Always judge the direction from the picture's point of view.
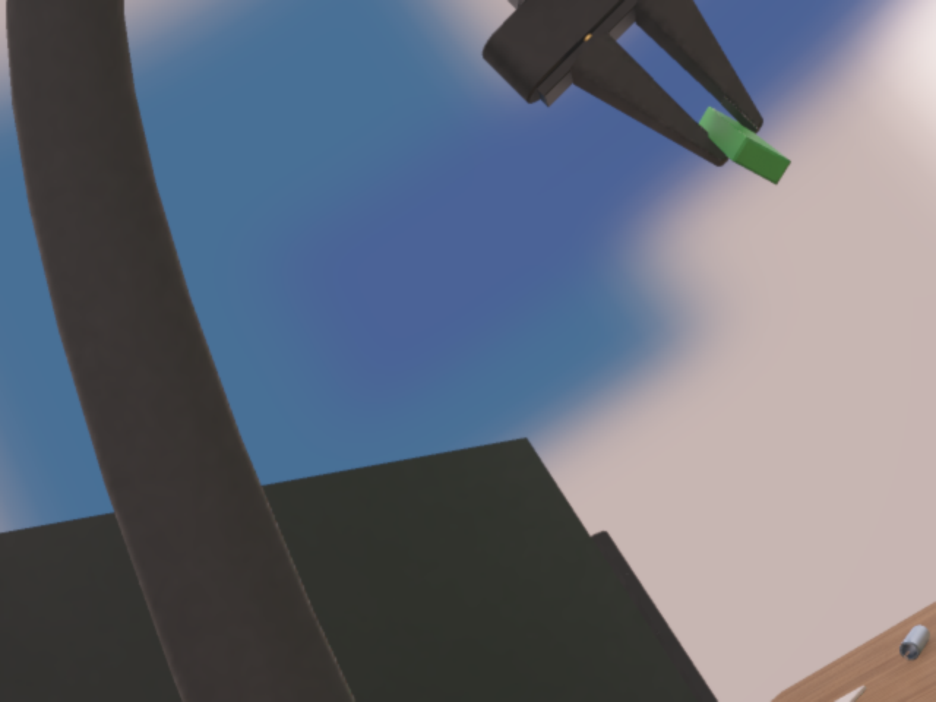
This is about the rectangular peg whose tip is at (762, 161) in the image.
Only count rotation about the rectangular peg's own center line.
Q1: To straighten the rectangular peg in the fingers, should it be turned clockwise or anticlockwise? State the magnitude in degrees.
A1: 19° clockwise
